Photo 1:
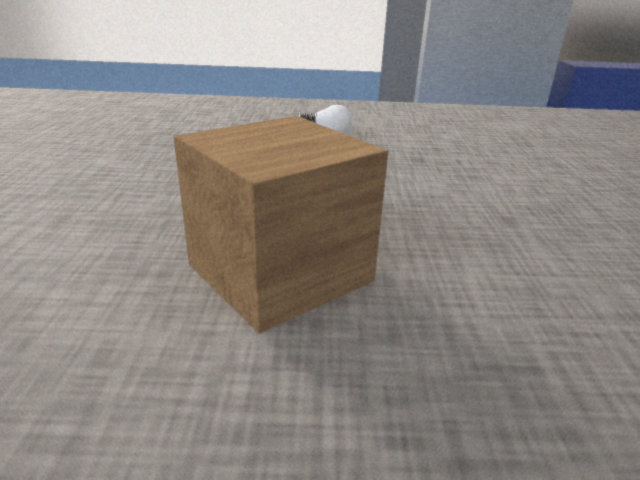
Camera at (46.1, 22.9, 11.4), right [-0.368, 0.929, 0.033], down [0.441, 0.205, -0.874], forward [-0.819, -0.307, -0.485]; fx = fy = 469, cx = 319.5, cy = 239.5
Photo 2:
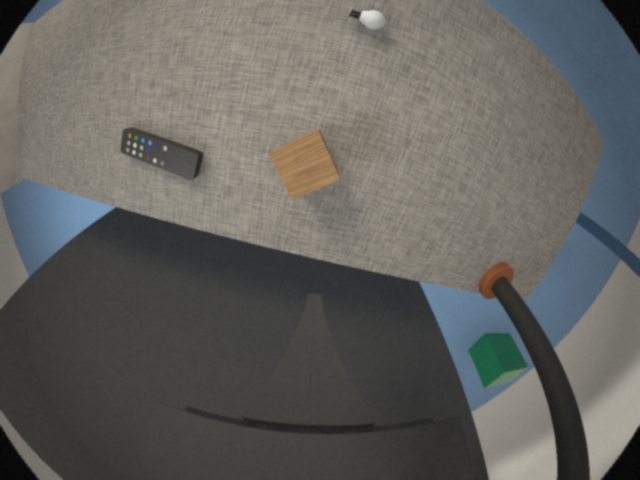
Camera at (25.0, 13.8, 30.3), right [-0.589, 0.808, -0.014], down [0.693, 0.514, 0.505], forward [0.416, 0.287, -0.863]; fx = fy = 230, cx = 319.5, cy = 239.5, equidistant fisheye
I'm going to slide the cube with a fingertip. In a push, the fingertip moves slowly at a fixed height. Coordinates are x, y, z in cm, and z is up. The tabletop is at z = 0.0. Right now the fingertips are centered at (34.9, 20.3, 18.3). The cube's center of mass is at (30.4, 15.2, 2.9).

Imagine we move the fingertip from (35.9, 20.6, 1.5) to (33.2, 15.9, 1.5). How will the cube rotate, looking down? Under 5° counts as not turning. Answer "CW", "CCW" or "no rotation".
CW
